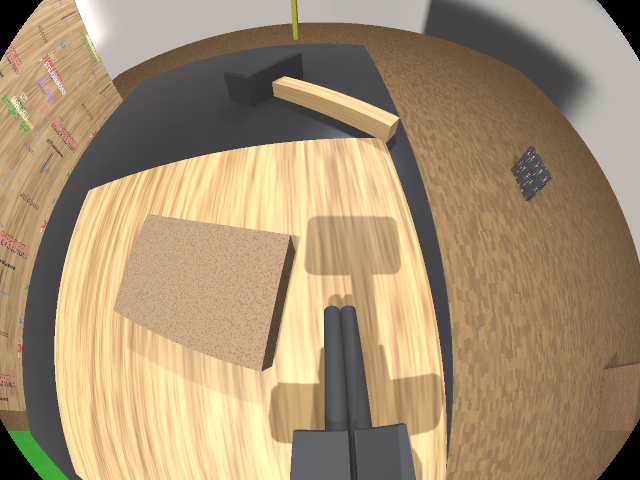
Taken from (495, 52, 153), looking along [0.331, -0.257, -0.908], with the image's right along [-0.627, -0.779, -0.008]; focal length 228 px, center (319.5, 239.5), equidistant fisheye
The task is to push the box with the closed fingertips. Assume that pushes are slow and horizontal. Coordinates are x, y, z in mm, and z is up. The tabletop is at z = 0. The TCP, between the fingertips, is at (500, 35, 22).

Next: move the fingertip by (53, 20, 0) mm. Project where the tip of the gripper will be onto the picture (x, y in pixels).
(258, 264)

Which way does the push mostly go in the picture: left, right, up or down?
left

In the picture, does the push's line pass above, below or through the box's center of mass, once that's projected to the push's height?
Above it

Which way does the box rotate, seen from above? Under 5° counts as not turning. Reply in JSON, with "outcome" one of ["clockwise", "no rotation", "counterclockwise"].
{"outcome": "counterclockwise"}
